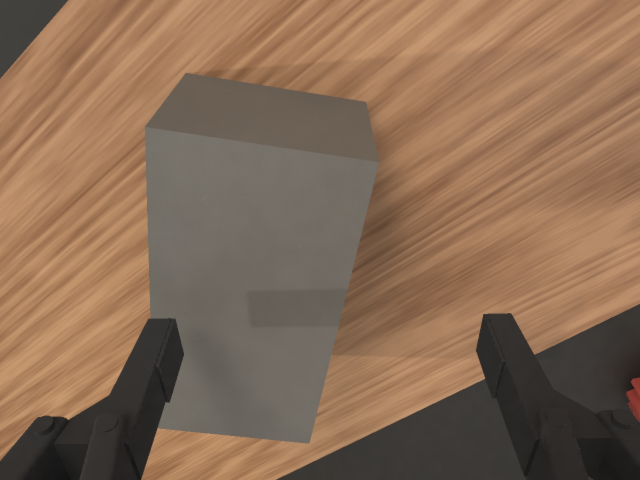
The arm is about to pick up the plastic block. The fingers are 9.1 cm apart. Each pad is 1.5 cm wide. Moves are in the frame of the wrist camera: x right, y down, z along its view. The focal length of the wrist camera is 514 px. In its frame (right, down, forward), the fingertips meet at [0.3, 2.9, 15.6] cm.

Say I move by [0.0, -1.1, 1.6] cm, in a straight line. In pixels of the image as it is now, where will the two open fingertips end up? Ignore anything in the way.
[193, 296] and [464, 292]

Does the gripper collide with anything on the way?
Yes.

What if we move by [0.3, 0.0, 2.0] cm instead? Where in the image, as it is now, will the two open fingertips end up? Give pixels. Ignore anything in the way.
[203, 325] and [469, 322]

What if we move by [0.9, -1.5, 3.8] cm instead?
[229, 278] and [471, 274]

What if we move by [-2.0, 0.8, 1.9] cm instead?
[136, 349] and [402, 345]

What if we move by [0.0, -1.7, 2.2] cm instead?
[197, 277] and [459, 273]

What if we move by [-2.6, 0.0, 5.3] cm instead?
[152, 312] and [375, 308]

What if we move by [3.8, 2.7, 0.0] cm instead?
[306, 424] and [606, 421]

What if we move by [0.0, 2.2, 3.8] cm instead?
[207, 374] and [447, 371]
